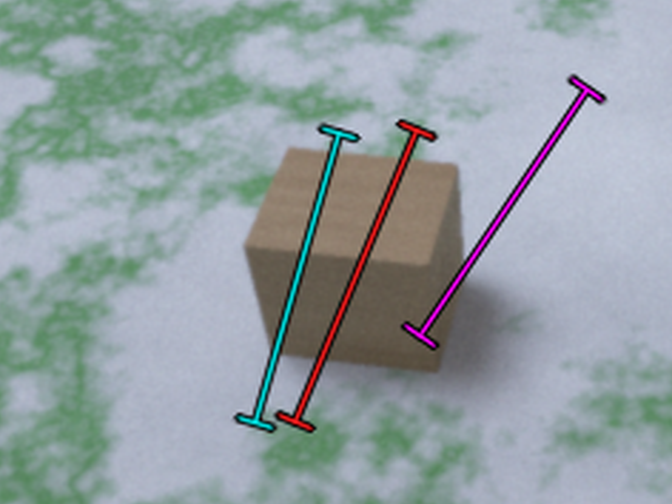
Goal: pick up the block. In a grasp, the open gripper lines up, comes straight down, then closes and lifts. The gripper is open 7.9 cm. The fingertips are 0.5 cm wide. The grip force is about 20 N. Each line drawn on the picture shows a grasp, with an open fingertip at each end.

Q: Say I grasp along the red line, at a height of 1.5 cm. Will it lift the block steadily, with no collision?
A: Yes
